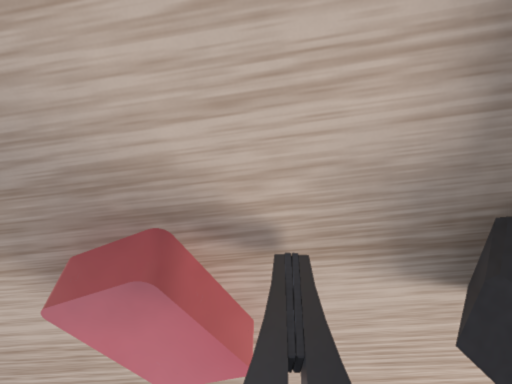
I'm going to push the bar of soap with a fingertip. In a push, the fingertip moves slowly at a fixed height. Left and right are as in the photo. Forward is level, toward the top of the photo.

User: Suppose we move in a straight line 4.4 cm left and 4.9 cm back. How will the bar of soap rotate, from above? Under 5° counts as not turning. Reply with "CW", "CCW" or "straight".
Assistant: CW

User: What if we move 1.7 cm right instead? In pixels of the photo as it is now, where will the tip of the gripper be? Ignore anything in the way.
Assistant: (336, 264)

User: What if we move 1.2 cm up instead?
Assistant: (291, 291)
